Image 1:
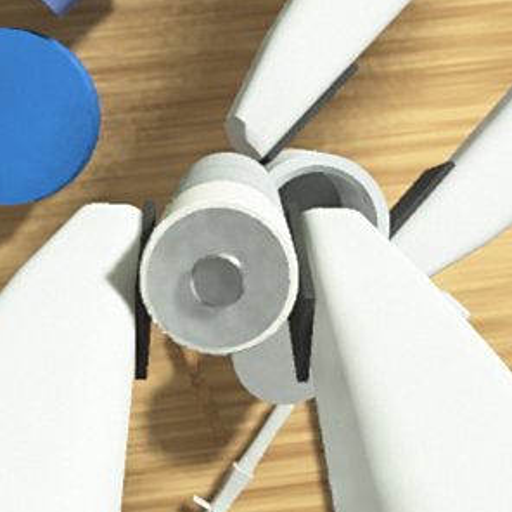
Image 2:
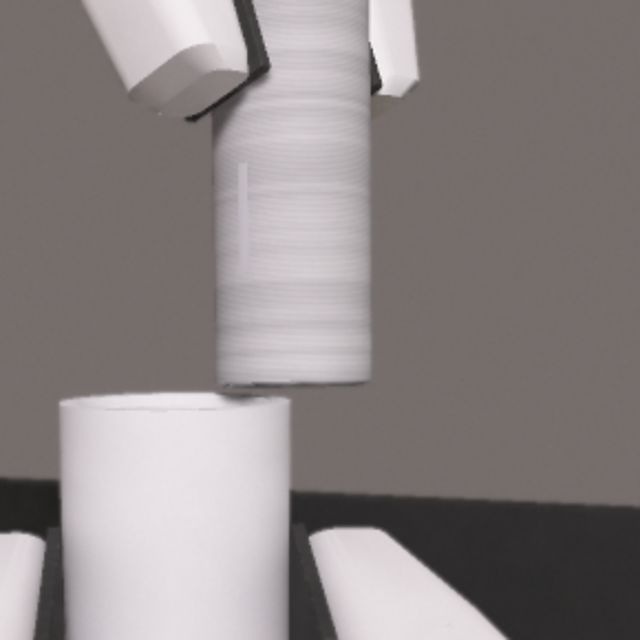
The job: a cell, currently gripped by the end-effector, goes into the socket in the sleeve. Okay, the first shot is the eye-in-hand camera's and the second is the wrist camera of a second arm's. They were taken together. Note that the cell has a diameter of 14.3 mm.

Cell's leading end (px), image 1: (226, 204)
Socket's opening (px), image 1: (317, 226)
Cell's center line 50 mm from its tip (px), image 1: (218, 278)
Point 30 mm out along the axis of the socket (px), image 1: (351, 250)
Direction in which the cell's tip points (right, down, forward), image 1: [0.02, -0.15, 0.99]
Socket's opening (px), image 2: (174, 401)
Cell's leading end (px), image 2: (293, 386)
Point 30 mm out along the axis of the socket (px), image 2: (171, 40)
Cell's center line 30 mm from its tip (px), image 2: (289, 52)
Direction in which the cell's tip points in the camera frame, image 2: [0.02, 1.00, 0.09]
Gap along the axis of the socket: 0.7 mm
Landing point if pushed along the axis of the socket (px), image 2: (293, 394)
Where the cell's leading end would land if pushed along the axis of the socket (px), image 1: (226, 204)
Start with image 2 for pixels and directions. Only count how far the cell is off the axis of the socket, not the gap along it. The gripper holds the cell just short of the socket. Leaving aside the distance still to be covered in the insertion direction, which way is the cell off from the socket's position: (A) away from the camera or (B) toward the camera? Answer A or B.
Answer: A
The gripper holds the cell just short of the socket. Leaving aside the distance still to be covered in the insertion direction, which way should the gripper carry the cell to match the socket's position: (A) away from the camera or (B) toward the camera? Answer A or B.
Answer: B
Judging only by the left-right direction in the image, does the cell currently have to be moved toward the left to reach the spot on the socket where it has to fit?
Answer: Yes
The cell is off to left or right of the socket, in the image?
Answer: Right
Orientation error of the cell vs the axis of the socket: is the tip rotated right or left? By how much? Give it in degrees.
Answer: Right, 1°
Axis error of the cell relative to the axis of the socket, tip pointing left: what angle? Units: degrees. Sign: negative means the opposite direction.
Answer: -1
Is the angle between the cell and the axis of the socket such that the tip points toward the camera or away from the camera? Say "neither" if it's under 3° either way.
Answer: Toward
